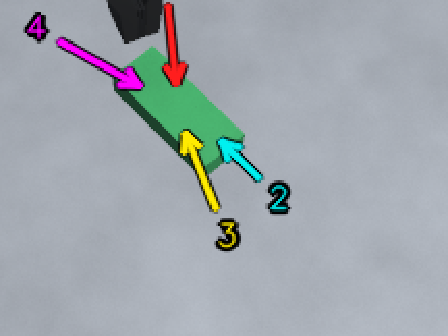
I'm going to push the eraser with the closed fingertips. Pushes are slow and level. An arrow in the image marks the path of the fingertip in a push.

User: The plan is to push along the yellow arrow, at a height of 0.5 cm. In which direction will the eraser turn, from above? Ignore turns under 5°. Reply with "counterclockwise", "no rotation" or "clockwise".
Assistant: no rotation
